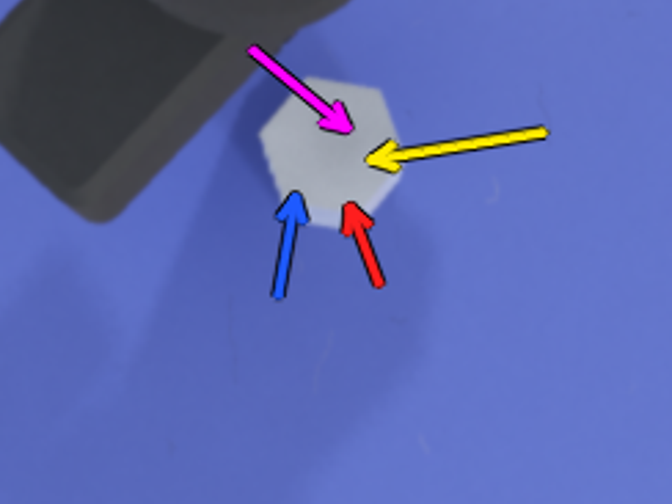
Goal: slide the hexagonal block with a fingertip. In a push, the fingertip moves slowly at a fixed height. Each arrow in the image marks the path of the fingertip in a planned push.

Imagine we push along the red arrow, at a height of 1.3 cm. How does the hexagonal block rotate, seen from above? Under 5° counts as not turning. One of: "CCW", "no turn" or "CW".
no turn

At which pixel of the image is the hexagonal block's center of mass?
[332, 157]

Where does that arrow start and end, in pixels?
From [379, 283] to [349, 207]
